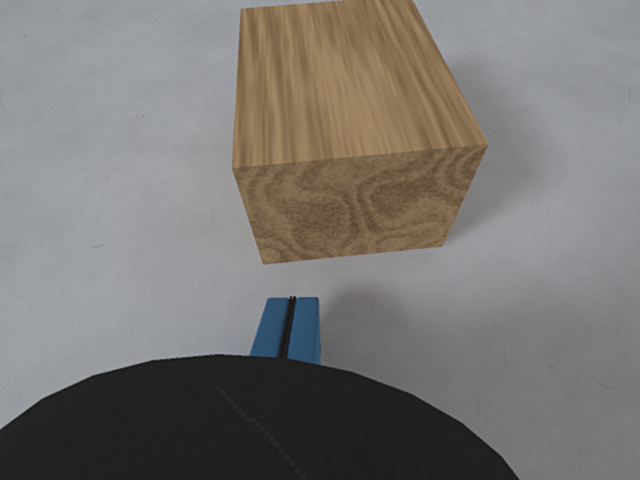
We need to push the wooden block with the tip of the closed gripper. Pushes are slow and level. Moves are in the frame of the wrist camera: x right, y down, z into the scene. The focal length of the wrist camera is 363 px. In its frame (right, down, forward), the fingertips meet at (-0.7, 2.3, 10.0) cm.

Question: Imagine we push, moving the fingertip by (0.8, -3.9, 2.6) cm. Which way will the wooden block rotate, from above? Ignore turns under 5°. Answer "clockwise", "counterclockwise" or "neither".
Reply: neither

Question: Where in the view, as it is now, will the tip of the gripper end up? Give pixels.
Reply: (322, 193)
